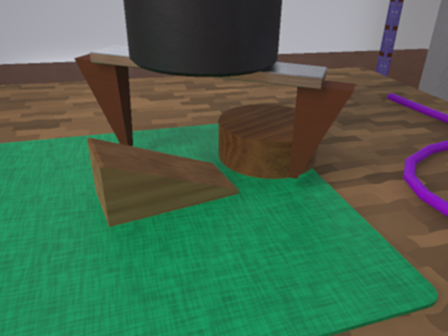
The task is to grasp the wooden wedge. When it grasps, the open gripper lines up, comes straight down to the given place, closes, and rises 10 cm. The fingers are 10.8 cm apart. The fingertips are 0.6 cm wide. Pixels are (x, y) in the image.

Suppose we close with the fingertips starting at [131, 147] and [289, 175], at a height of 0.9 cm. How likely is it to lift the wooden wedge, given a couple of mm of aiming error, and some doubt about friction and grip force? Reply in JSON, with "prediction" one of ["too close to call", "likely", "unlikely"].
{"prediction": "unlikely"}
